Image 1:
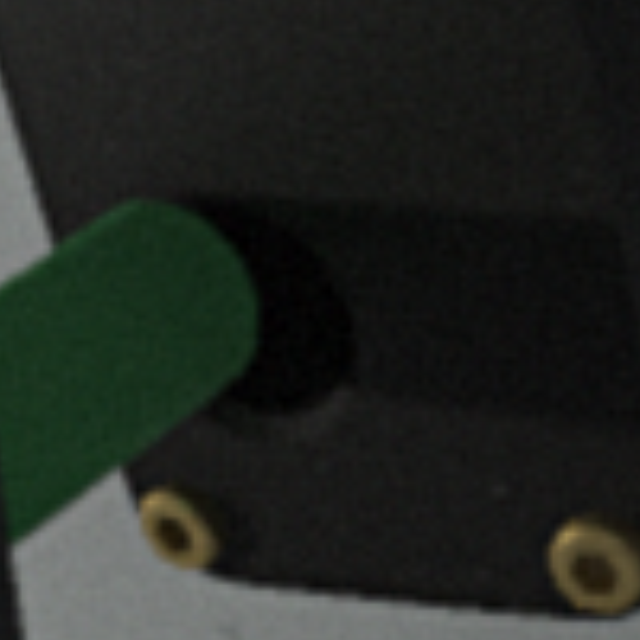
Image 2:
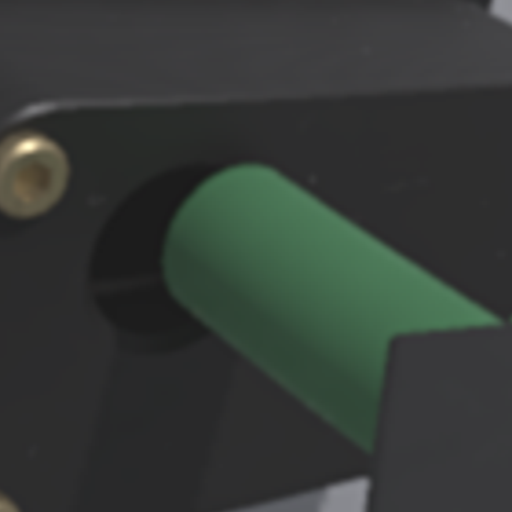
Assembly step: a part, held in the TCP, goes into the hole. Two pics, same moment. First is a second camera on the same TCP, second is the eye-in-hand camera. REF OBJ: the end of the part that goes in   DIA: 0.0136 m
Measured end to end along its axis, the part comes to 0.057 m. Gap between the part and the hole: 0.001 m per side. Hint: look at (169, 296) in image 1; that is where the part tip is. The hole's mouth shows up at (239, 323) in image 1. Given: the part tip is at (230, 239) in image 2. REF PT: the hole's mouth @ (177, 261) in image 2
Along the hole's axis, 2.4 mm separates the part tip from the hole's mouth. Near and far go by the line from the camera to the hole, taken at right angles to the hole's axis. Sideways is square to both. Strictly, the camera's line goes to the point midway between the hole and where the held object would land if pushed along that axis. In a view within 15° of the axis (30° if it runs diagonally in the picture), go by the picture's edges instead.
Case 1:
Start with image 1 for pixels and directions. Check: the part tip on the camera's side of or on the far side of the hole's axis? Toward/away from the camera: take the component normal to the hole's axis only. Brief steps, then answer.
Image 1: tip at (169, 296), hole at (239, 323)
Image 2: tip at (230, 239), hole at (177, 261)
Let g be the gap along the axis, d the offset away from image 1's camera, and s the offset downward in image 1
s ≈ -4.3 mm
In image 1 it looks 2.3 mm out along the axis: 0.72 g + 0.7 d + 0.02 s = 2.3
In image 2 it looks 2.2 mm out along the axis: 0.69 g - 0.67 d - 0.25 s = 2.2
Solving: g = 2.5 mm, d = 0.9 mm
Answer: far side
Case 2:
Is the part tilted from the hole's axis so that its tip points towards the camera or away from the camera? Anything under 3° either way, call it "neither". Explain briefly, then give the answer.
If it were straight, the part would be seen about 47° from end-on
It's seen about 45° from end-on
Its rear end leans 47 - 45 = 2° towards the camera, so its tip points away from the camera
Answer: neither
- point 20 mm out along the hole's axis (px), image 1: (49, 480)
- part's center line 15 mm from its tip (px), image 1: (23, 400)
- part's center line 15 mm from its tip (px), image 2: (345, 324)
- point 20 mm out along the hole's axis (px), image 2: (321, 380)
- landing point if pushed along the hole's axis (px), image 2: (214, 226)
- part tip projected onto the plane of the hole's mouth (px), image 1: (191, 279)
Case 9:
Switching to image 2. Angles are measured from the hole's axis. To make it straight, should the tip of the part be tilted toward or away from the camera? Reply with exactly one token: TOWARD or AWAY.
AWAY
